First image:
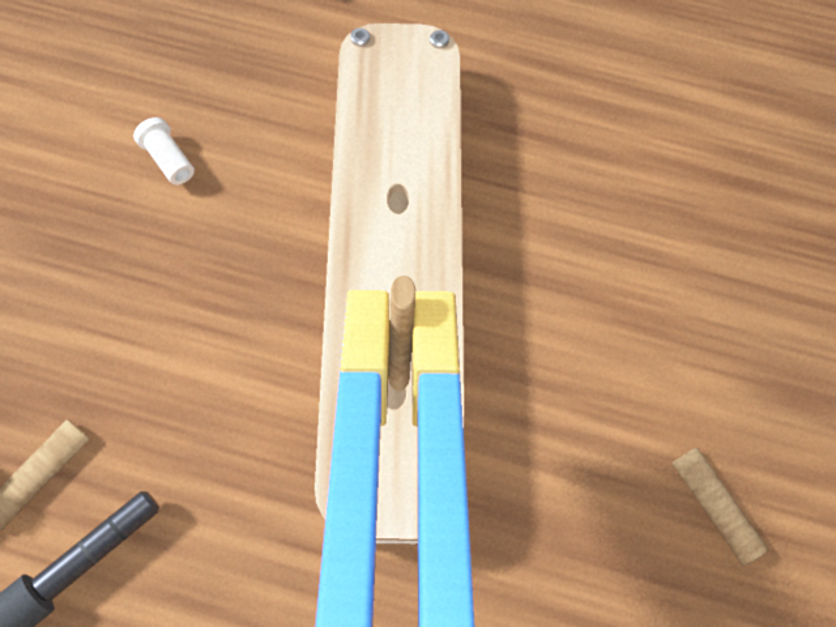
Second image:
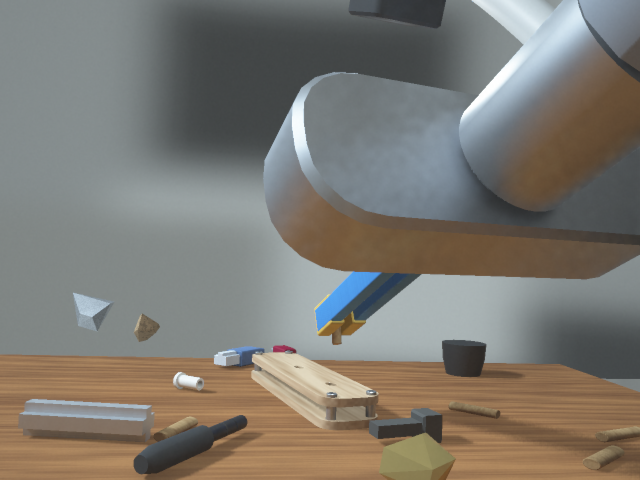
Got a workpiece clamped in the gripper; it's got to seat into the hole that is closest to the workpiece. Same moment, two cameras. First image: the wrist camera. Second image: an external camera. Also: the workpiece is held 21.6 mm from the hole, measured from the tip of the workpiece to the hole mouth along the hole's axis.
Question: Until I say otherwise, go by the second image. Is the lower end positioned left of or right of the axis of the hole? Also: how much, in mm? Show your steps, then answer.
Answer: Lower end at (337, 344), hole at (331, 383)
Gap along the axis ≈ 21.6 mm
Pushed straight in, it lands at (335, 385)
Its miss has a component of 4.0 px right
Scale that way ≈ 1.87 px/mm
Offset = 4.0 / 1.87 = 2.1 mm
So: 2.1 mm right
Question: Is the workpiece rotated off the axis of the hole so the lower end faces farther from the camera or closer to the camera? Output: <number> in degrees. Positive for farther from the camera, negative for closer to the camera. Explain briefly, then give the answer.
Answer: If it were straight, the workpiece would be seen about 82° from end-on
It's seen about 97° from end-on
Its upper end leans 97 - 82 = 15° farther from the camera, so its lower end points closer to the camera
So: -15
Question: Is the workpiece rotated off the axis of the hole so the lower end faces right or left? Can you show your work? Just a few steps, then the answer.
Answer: Lower end at (337, 344)
10 mm back along its center line: (336, 325)
If it were straight, that would be at (337, 325)
The difference has a component of 1.7 px left
At about 1.87 px/mm, that's 1.7 / 1.87 = 0.9 mm
Its upper end leans asin(0.9 / 10) = 5° that way, so its lower end points right
So: right
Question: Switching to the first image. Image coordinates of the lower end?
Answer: (399, 376)
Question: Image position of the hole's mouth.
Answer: (394, 390)
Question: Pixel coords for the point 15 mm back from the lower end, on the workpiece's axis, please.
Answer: (401, 332)
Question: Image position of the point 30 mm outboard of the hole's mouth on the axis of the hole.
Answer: (394, 348)
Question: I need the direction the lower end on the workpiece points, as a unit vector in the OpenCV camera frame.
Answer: [-0.05, 0.60, 0.80]
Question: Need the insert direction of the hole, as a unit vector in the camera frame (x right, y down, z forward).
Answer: [-0.03, 0.37, 0.93]
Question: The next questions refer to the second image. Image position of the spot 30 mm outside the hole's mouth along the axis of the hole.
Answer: (333, 327)
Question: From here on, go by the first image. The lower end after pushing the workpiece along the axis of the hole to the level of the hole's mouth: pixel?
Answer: (398, 404)
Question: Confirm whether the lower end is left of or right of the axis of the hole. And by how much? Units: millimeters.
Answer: 0.9 mm right
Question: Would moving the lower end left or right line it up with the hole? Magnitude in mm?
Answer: 0.9 mm left
